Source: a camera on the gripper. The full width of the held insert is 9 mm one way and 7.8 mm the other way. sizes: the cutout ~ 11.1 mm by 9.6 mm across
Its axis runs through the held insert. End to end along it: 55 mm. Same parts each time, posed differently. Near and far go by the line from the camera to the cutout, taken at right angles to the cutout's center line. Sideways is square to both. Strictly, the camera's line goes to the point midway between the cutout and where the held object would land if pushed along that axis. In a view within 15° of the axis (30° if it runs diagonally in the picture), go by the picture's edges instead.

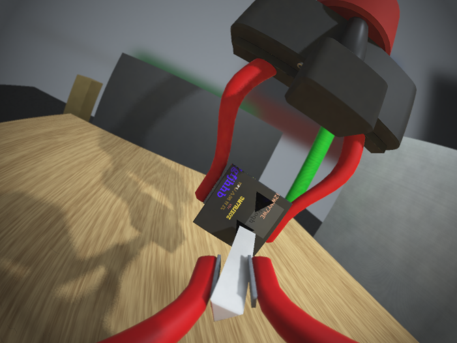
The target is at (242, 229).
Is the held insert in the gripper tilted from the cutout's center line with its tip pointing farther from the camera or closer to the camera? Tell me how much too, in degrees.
closer, 1 degree
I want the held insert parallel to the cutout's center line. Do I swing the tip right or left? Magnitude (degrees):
left, 9 degrees
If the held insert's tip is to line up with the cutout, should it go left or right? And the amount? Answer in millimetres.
left, 1.2 mm
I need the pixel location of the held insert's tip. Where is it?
(245, 233)

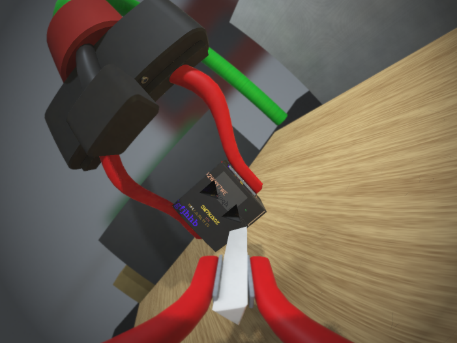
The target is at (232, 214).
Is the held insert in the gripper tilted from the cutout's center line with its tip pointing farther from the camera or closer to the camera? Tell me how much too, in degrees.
0 degrees
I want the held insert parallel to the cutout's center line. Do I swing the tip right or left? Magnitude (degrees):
left, 2 degrees
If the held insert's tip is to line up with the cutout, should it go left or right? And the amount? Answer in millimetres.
left, 4.0 mm
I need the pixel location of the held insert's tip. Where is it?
(239, 233)

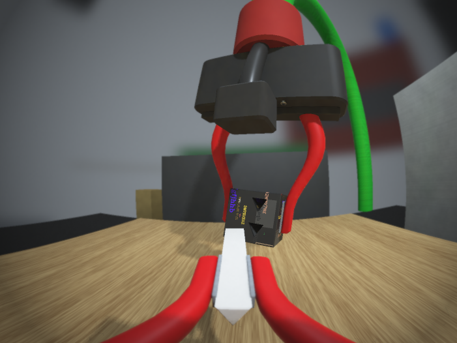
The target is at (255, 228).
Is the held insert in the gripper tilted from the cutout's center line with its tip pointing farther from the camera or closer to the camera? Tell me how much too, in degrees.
farther, 18 degrees
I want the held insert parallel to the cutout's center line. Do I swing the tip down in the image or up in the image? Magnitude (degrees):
down, 22 degrees
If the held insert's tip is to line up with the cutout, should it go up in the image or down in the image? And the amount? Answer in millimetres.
down, 0.9 mm
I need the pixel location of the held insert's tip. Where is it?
(234, 232)

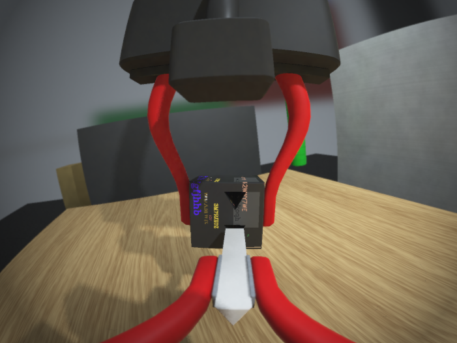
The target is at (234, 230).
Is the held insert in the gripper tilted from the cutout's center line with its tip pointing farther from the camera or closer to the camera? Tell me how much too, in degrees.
0 degrees
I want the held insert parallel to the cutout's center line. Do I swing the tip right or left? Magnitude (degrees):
0 degrees
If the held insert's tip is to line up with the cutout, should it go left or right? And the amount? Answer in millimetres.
0.0 mm
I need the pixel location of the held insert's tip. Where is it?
(234, 232)

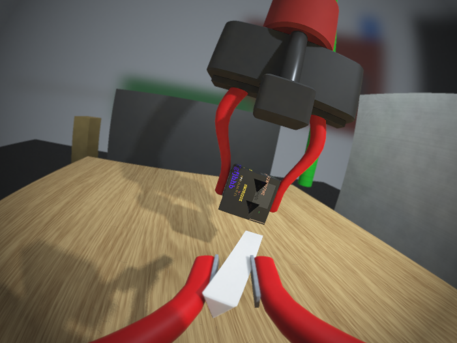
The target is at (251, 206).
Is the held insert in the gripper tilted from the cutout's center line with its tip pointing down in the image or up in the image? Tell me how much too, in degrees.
down, 3 degrees
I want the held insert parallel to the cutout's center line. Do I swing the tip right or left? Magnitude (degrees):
left, 11 degrees
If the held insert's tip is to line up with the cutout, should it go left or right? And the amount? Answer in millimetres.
right, 0.4 mm
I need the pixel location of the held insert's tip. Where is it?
(253, 237)

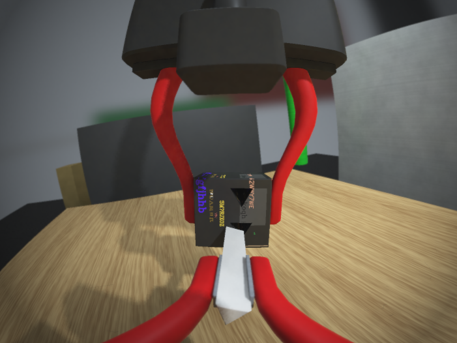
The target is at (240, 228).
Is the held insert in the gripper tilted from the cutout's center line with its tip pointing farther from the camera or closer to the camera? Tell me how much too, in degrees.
0 degrees
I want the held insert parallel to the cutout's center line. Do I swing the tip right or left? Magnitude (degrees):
0 degrees
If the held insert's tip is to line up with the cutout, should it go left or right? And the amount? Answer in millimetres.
right, 3.8 mm
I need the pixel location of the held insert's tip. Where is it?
(233, 232)

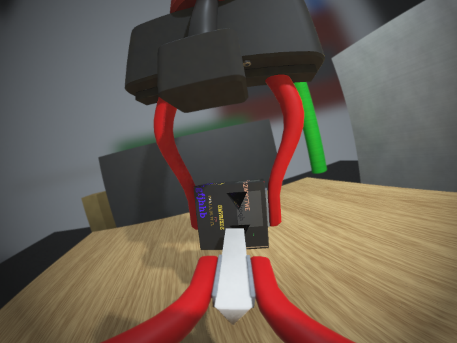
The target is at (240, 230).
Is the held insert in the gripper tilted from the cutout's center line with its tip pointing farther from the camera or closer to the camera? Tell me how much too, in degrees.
closer, 2 degrees
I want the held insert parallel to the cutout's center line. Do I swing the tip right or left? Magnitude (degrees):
right, 9 degrees
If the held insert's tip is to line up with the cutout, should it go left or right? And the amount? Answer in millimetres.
right, 2.2 mm
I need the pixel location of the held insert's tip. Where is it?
(234, 232)

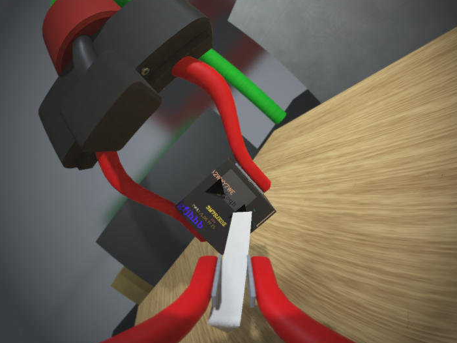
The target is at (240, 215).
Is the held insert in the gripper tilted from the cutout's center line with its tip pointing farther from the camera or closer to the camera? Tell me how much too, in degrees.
closer, 19 degrees
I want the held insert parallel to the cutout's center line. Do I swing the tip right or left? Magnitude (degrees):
left, 9 degrees
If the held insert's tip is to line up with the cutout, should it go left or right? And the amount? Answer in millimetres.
left, 1.2 mm
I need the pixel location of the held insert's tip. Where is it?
(243, 215)
